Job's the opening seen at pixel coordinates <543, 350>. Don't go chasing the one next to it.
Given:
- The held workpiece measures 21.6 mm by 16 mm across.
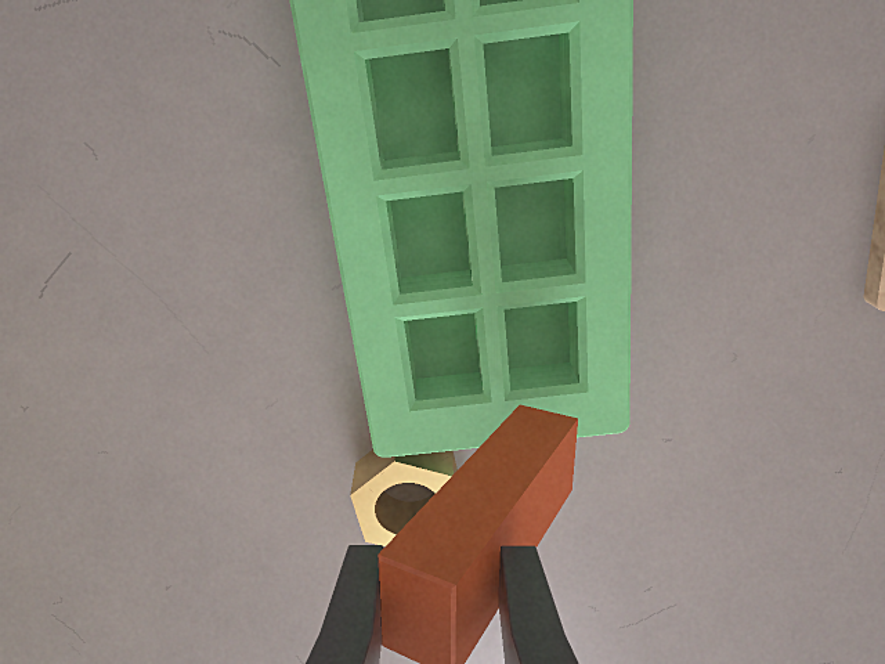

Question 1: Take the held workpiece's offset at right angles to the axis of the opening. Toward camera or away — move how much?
21.2 mm toward the camera.
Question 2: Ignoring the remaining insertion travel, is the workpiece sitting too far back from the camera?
Yes.
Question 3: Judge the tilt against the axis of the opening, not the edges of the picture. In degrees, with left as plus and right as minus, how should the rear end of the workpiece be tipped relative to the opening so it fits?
-27°
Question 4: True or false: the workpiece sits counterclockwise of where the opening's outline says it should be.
False.
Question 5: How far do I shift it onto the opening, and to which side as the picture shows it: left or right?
7.2 mm to the right
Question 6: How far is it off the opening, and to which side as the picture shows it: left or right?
7.2 mm to the left
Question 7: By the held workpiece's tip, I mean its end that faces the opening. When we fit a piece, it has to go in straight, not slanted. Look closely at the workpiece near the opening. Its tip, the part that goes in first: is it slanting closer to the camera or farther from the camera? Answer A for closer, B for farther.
B
